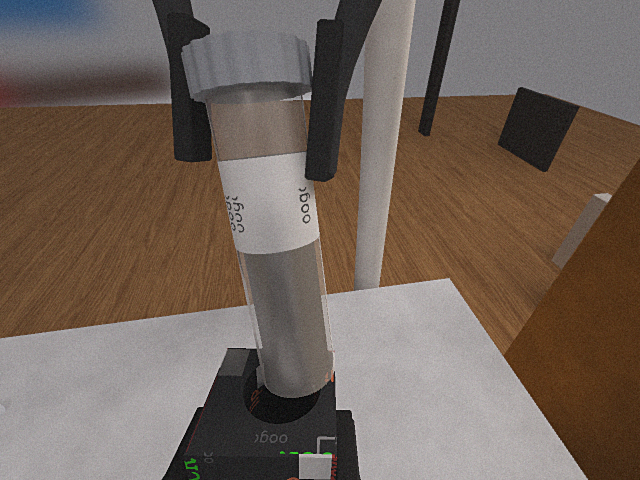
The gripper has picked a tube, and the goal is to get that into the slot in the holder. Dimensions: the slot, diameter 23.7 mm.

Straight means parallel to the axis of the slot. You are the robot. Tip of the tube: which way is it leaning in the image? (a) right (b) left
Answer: a

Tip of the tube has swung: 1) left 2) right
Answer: 2

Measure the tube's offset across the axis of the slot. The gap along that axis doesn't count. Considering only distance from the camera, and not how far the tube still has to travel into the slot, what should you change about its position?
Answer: Move it closer to the camera

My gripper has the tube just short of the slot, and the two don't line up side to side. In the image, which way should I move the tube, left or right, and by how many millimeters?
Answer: Left, 5 mm

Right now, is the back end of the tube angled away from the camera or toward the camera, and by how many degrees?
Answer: Away from the camera, 7 degrees
